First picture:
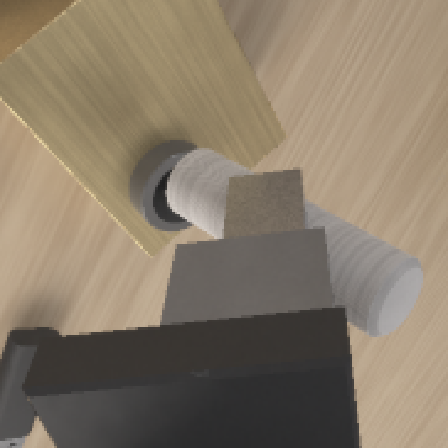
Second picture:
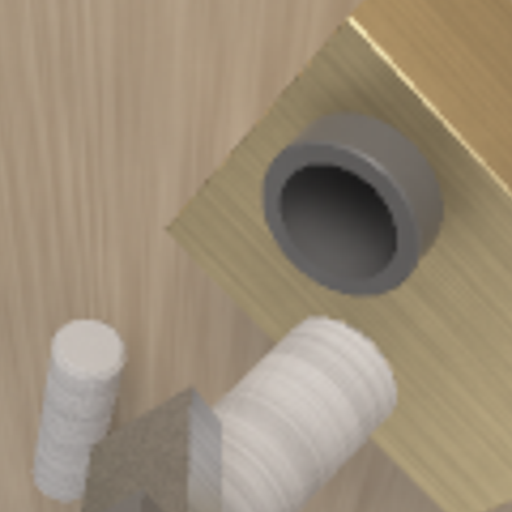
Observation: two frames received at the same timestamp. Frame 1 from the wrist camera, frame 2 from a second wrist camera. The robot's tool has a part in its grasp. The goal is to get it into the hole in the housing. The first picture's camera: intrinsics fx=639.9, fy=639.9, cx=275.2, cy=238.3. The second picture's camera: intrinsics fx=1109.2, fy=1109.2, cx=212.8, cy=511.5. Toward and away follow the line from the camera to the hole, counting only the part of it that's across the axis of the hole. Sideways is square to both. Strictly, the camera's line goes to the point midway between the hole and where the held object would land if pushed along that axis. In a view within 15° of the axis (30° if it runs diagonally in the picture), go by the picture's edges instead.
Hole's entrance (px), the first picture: (183, 193)
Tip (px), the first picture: (191, 180)
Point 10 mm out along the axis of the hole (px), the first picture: (202, 211)
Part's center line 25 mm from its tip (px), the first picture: (267, 224)
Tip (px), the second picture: (350, 363)
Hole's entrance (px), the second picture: (337, 223)
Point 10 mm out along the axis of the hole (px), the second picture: (300, 266)
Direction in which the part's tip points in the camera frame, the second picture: [0.65, -0.66, 0.37]
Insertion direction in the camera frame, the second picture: [0.53, -0.68, 0.50]
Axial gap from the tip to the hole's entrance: 13.8 mm
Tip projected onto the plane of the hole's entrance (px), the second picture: (397, 301)
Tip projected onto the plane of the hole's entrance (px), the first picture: (163, 155)
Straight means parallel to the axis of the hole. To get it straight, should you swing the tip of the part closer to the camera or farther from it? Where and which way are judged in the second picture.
farther
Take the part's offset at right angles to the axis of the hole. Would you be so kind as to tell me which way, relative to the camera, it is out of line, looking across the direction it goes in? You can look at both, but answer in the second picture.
Away from the camera
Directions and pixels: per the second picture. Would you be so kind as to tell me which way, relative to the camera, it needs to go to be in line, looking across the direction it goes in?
Toward the camera
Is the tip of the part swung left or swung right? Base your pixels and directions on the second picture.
It's swung right.
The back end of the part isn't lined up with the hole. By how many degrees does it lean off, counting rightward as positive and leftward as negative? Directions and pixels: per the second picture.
-5°
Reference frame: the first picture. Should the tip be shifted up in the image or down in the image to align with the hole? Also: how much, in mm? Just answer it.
3.8 mm down
